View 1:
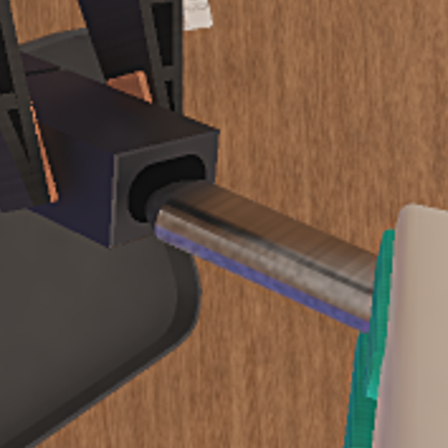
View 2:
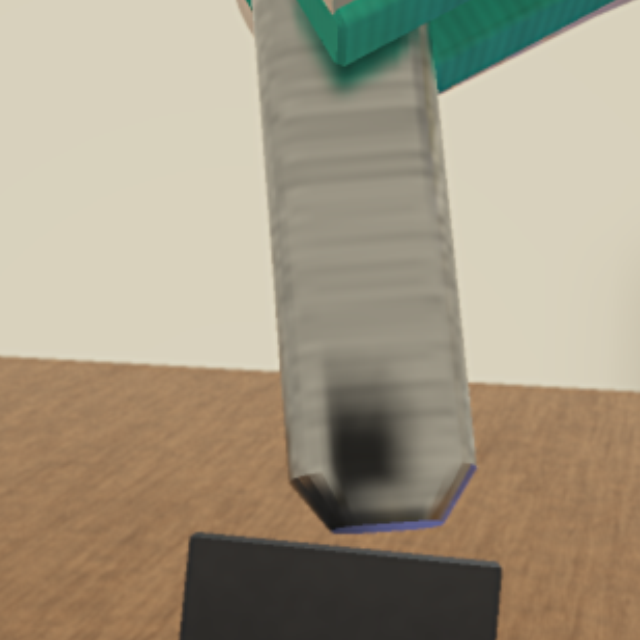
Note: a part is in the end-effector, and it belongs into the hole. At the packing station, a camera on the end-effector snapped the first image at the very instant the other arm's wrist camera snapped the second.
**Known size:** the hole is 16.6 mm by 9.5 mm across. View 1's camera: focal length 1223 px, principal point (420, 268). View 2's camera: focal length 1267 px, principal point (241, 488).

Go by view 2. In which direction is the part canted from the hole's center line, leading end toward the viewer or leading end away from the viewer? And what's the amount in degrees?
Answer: toward, 6°
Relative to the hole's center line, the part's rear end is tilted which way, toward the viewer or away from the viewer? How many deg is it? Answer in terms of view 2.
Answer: away, 6°
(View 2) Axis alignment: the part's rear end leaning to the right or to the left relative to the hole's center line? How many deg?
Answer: left, 10°
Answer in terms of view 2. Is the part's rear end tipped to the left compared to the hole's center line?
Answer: yes
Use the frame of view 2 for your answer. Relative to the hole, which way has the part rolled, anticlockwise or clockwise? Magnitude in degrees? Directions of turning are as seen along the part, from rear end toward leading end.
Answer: anticlockwise, 2°
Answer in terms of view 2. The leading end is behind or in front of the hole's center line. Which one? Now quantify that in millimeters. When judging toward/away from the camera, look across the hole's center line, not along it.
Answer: behind, 0.6 mm
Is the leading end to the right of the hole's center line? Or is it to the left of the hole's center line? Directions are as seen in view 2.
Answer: right
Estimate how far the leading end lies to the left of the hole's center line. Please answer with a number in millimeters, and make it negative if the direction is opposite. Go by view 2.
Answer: -3.0
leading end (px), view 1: (162, 199)
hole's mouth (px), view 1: (168, 188)
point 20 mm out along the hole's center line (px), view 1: (266, 231)
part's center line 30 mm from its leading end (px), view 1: (333, 276)
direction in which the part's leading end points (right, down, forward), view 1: [-0.88, -0.38, 0.28]
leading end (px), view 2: (387, 527)
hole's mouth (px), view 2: (344, 549)
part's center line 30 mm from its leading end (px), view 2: (353, 158)
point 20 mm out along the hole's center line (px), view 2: (369, 289)
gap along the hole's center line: 2.0 mm
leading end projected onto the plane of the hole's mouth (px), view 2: (384, 553)
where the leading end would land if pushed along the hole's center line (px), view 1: (153, 195)
